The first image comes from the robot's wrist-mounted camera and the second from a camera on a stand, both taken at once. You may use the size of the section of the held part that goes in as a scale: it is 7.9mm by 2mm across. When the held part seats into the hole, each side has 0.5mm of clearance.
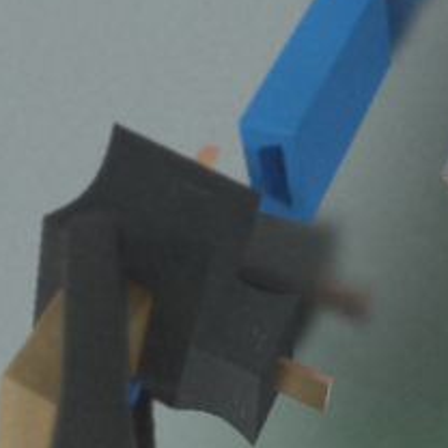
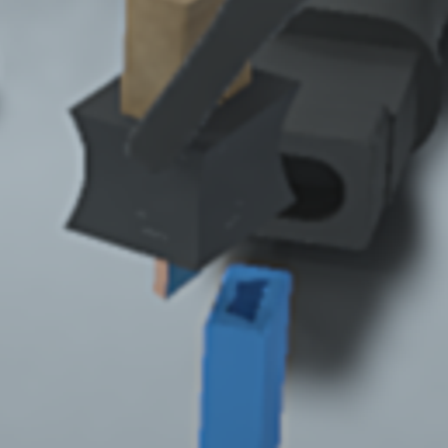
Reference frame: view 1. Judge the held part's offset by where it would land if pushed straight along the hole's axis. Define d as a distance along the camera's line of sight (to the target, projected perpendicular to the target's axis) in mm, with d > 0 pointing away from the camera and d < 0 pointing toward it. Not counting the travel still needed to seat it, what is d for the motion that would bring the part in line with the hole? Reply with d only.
-4
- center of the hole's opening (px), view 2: (247, 297)
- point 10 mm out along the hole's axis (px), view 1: (236, 242)
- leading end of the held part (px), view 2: (176, 284)
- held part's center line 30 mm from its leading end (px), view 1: (71, 376)
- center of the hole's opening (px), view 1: (273, 175)
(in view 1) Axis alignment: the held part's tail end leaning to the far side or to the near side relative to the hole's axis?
near side
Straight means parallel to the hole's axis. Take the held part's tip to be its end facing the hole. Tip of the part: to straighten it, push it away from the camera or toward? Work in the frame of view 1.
Toward
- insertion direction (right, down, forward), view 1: [0.48, -0.58, 0.65]
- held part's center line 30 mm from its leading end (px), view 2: (189, 30)
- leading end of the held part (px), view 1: (207, 165)
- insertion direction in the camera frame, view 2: [-0.02, 0.86, 0.50]
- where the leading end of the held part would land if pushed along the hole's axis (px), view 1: (209, 162)
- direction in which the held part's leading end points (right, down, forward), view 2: [-0.03, 0.88, 0.48]
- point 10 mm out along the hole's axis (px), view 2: (251, 215)
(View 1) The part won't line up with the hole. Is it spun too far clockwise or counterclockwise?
It's spun 19° too far clockwise.
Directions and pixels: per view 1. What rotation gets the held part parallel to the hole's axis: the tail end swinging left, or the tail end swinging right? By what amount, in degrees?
right, 1°
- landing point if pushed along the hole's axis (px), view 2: (175, 288)
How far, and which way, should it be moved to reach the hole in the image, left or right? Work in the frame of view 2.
8 mm right
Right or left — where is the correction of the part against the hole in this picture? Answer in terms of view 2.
Right
